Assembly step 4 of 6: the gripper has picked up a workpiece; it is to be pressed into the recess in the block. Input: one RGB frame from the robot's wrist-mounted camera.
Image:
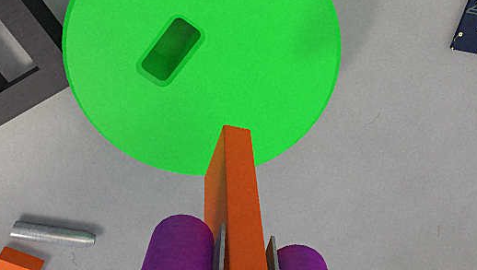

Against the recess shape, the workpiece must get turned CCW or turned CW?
CW
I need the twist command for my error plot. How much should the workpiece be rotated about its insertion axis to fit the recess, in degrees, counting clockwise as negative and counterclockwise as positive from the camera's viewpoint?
-22°
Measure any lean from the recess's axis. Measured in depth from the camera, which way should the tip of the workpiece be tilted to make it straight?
Away from the camera
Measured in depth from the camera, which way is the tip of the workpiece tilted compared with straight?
Toward the camera
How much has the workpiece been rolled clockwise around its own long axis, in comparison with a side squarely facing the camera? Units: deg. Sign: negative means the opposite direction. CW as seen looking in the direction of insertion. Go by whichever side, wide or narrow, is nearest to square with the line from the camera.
18
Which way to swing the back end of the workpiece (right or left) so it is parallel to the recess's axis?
left
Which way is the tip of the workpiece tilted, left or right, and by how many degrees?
Left, 3 degrees
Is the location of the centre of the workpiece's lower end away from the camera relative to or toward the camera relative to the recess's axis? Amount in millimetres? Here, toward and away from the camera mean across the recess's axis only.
12.1 mm away
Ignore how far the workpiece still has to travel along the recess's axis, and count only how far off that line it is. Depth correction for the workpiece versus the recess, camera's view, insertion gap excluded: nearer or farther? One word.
nearer
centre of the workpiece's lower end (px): (226, 154)
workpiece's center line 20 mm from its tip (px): (229, 218)
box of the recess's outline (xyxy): [137, 16, 203, 85]
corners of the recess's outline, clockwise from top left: (177, 16), (203, 35), (163, 85), (137, 68)
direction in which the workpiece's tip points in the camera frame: [-0.06, -0.50, 0.87]
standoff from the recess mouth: 36.8 mm
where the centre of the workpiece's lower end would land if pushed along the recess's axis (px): (226, 92)
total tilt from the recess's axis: 10°
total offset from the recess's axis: 23.8 mm
